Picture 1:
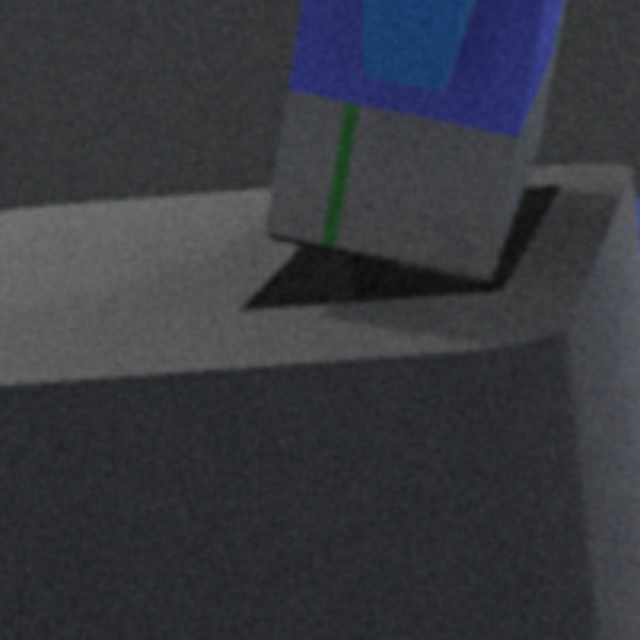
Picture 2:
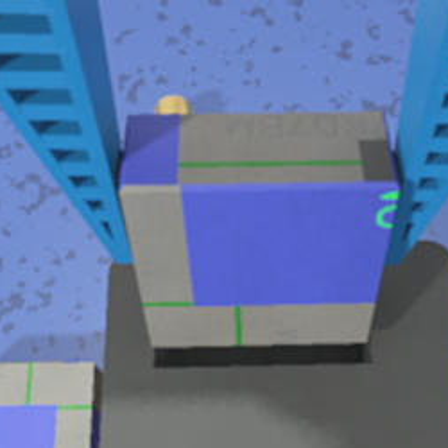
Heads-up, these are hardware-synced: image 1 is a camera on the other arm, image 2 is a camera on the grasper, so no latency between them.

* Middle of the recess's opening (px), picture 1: (415, 241)
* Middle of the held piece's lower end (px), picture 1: (411, 197)
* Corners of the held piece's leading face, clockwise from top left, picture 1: (352, 125), (527, 162), (482, 282), (273, 240)
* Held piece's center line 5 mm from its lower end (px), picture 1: (420, 149)
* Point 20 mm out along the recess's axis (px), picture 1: (392, 41)
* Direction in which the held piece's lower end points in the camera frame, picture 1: [-0.20, 0.94, 0.28]
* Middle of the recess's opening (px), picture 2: (262, 318)
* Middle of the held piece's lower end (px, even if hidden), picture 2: (258, 311)
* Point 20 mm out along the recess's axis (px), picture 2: (257, 281)
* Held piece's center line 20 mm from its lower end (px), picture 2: (258, 248)
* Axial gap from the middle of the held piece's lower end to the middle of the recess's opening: 0.43 cm
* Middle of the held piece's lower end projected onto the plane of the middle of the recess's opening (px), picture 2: (259, 318)
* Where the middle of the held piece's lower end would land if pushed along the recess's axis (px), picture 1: (416, 240)
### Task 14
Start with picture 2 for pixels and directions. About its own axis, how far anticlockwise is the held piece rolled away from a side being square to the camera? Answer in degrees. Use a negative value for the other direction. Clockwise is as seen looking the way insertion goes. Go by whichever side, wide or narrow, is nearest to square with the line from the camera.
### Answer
+1.8
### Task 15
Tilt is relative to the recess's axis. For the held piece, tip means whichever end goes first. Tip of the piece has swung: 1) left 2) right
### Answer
1
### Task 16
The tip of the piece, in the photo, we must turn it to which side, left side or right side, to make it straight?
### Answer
right
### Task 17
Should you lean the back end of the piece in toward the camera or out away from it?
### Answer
toward
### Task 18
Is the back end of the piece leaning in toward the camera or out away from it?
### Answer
away
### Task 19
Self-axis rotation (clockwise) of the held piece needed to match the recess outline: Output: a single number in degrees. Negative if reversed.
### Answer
+1.8
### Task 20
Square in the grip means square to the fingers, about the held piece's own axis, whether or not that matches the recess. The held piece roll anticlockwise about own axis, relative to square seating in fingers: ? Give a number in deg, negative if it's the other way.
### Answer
+1.8
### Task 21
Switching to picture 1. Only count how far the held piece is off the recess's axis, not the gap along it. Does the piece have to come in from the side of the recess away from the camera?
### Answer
Yes
